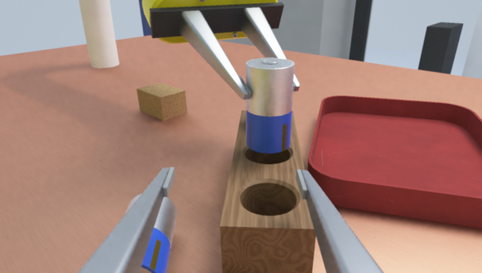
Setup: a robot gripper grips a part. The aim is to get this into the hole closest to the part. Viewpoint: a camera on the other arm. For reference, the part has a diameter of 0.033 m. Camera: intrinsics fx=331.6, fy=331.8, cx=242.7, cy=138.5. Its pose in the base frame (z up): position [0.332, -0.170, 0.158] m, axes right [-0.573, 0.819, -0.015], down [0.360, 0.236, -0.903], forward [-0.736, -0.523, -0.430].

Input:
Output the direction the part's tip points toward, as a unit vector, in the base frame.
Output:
[0.00, -0.01, -1.00]
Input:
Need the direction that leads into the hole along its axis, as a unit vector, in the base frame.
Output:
[0.00, 0.00, -1.00]
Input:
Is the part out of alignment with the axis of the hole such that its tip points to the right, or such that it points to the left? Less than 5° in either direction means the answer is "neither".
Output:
neither
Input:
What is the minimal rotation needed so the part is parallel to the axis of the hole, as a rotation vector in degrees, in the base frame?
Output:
[0, 0, 0]
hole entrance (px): (267, 151)
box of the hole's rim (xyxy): [245, 141, 290, 162]
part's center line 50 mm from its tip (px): (269, 78)
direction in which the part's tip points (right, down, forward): [0.01, 0.90, 0.43]
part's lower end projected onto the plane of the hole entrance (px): (267, 151)
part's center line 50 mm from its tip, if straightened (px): (269, 78)
